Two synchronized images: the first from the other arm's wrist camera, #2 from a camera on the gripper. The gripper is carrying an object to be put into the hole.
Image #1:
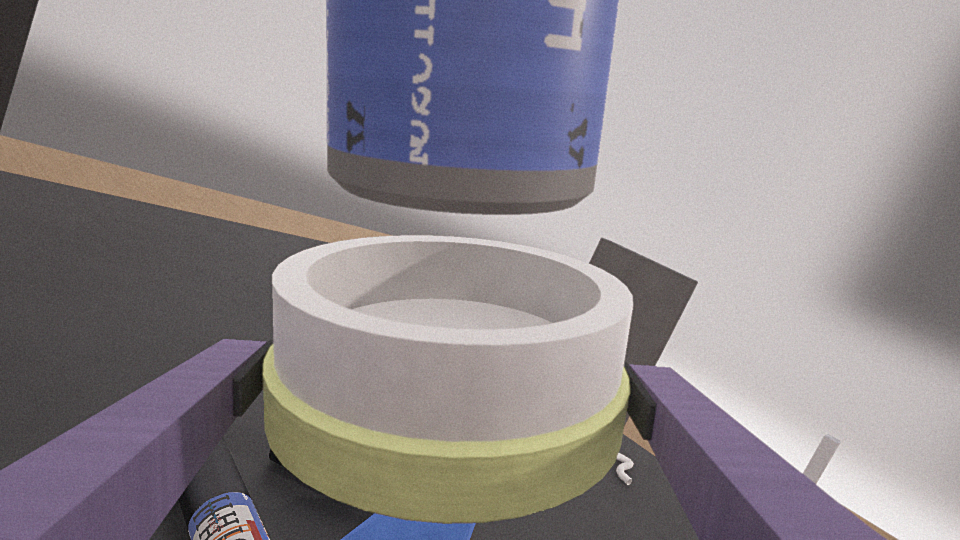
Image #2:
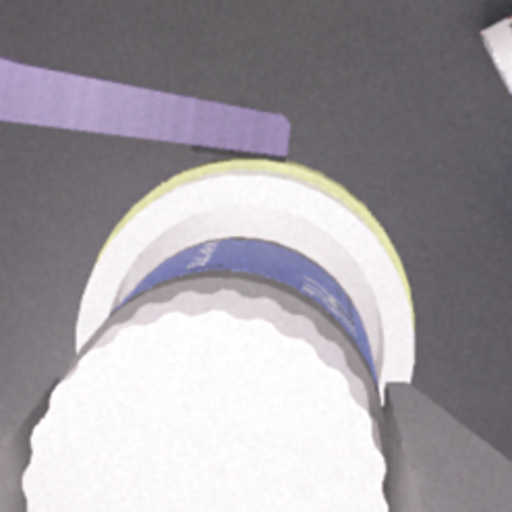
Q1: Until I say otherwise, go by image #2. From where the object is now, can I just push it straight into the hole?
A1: Yes. It's lined up and straight, so slide it straight in.
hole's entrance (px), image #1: (455, 275)
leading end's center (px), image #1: (461, 189)
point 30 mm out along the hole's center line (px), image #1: (469, 75)
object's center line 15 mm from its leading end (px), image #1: (467, 85)
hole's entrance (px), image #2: (244, 345)
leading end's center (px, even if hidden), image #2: (240, 367)
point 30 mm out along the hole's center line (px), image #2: (234, 400)
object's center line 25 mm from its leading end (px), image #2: (226, 418)
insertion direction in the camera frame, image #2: [0.01, 0.06, 1.00]
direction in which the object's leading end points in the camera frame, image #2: [0.03, 0.07, 1.00]
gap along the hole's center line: 13.6 mm
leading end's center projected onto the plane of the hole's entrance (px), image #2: (244, 345)
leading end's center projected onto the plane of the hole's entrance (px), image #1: (455, 275)
